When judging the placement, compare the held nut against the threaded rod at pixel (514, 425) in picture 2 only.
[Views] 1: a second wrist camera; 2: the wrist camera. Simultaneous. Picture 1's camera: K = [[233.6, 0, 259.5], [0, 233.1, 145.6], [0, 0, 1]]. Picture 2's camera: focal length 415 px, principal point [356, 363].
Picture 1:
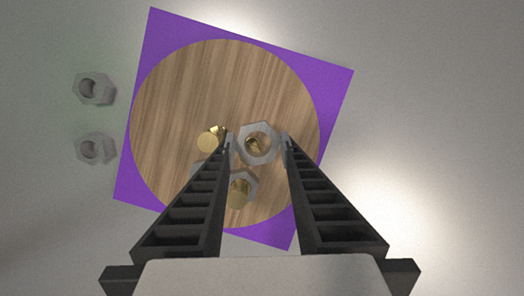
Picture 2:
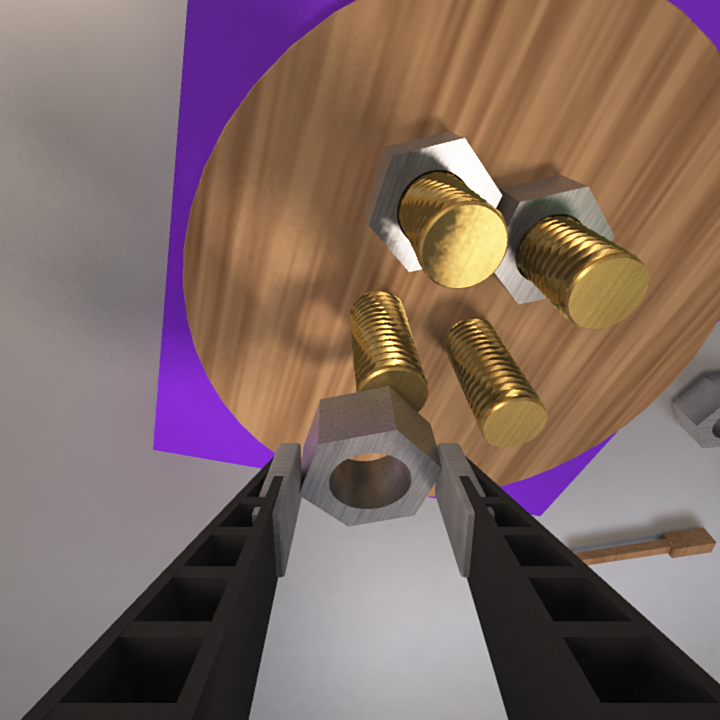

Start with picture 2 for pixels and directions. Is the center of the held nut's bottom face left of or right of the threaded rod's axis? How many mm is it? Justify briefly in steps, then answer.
Leading end at [365, 435], threaded rod at [514, 425]
Gap along the axis ≈ 0.5 mm
Pushed straight on, it lands at [365, 434]
Its miss has a component of 144.8 px left
Scale that way ≈ 3.52 px/mm
Offset = 144.8 / 3.52 = 41.1 mm
=> 41.1 mm left
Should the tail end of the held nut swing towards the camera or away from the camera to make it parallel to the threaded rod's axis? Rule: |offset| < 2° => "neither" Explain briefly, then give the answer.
If it were straight, the held nut would be seen about 45° from end-on
It's seen about 44° from end-on
Its tail end leans 45 - 44 = 1° towards the camera, so its leading end points away from the camera
=> neither
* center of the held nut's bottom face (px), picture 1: [258, 140]
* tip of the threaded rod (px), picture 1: [207, 142]
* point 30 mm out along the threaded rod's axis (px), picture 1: [196, 149]
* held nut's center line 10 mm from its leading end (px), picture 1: [257, 142]
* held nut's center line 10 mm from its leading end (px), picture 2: [368, 461]
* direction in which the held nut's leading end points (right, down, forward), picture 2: [-0.04, -0.55, 0.83]
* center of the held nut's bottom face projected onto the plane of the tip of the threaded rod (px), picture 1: [258, 140]
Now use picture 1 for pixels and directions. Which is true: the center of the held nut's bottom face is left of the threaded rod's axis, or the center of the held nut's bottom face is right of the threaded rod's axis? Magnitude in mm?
43.0 mm right
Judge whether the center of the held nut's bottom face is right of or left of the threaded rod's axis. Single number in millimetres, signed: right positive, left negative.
43.0
